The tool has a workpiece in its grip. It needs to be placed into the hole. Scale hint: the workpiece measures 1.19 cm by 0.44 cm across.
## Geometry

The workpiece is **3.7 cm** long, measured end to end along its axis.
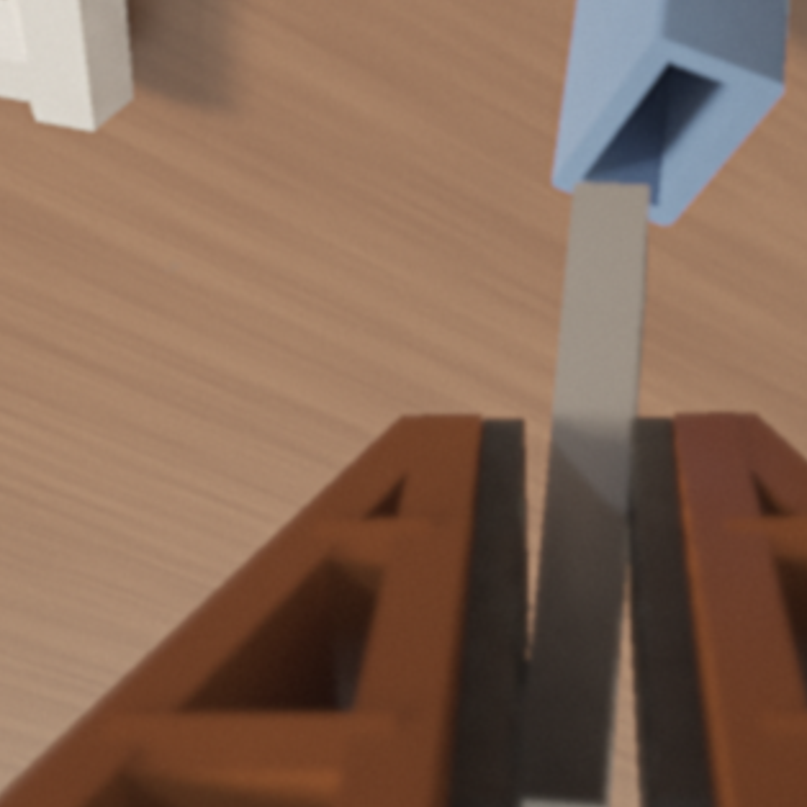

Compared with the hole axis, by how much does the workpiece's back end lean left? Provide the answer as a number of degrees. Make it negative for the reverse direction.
-1.6
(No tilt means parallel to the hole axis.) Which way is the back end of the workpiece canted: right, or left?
It's canted right.
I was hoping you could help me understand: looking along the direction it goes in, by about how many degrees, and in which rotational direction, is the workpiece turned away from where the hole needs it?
24.8° counterclockwise
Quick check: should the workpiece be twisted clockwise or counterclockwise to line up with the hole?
clockwise
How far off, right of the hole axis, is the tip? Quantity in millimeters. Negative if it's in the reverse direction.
-2.5
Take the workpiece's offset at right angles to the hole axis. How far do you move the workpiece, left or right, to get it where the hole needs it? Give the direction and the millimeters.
2.5 mm right
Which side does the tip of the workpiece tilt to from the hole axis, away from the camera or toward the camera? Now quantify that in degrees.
toward, 2.7°
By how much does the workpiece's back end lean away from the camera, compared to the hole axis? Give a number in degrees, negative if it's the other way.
+2.7
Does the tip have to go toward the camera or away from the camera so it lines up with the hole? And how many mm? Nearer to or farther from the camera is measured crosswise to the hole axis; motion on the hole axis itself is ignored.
away, 0.4 mm
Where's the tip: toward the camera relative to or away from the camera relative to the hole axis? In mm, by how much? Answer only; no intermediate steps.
toward, 0.4 mm
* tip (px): (611, 240)
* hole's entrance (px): (662, 138)
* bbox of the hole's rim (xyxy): [580, 60, 753, 207]
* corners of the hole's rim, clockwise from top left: (667, 60), (753, 93), (658, 207), (580, 179)
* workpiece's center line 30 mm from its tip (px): (574, 702)
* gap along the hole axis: 8.8 mm
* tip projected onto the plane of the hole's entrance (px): (624, 131)
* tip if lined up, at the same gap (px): (651, 248)
